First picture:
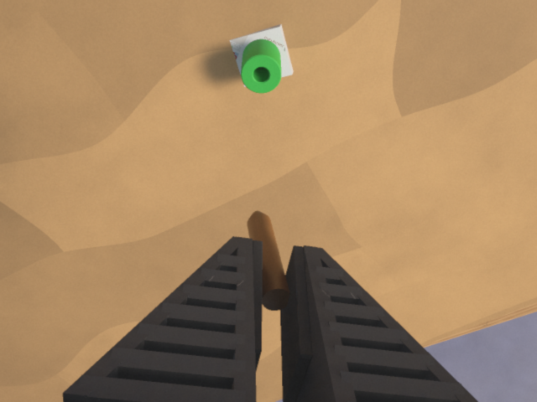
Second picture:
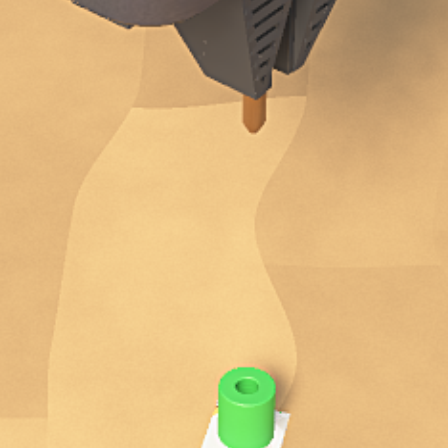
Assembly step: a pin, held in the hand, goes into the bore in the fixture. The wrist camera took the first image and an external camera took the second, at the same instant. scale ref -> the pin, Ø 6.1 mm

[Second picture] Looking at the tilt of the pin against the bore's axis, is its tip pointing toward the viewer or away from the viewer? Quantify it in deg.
9 deg away
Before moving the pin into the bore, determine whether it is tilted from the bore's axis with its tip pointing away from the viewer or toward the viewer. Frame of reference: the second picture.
away
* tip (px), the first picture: [257, 215]
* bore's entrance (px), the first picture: [261, 74]
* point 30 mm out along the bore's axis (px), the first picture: [260, 110]
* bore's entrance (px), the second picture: [247, 385]
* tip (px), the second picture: [253, 129]
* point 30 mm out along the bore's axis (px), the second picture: [249, 302]
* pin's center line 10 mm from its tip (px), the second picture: [254, 102]
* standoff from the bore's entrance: 87 mm
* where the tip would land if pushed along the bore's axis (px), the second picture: [245, 383]
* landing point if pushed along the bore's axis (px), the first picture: [260, 76]
